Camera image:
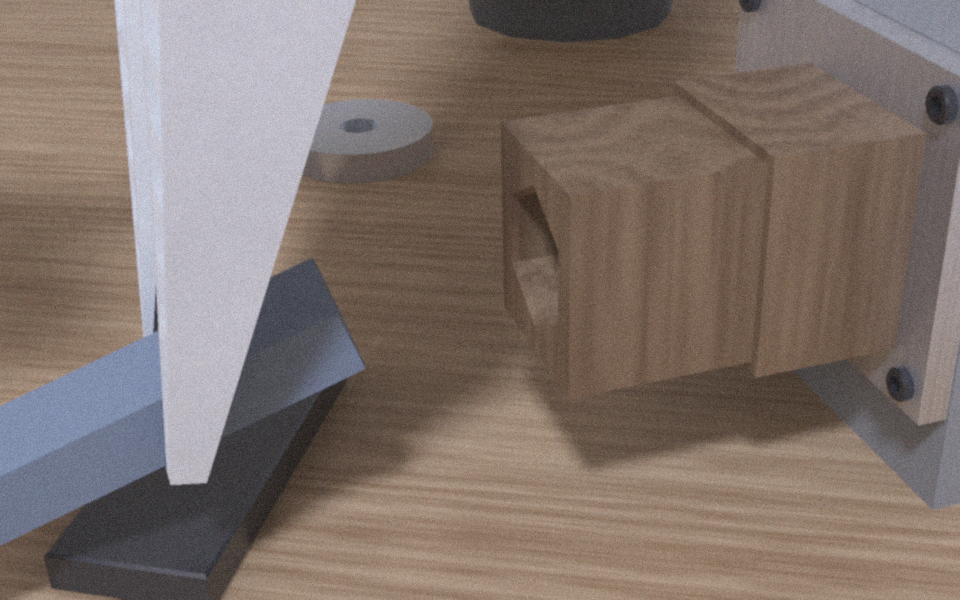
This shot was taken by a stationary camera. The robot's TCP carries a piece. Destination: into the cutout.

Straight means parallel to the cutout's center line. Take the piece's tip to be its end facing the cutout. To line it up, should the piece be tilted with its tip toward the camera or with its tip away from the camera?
Tilt it 10° with its tip away from the camera.
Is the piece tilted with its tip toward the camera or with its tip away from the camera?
It's tilted 10° with its tip toward the camera.
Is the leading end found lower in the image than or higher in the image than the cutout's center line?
lower
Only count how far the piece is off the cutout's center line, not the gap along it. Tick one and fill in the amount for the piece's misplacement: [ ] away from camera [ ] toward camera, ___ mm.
Away from camera, 2.5 mm
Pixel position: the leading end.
(339, 312)
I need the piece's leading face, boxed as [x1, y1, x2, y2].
[311, 257, 365, 368]
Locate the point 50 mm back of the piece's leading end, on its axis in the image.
(60, 446)
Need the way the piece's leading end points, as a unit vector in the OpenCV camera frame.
[0.90, -0.43, 0.07]
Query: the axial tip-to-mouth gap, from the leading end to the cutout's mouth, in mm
34.0 mm
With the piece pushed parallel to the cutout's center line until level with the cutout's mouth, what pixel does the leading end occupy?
(533, 278)
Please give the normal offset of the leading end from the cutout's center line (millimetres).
4.4 mm
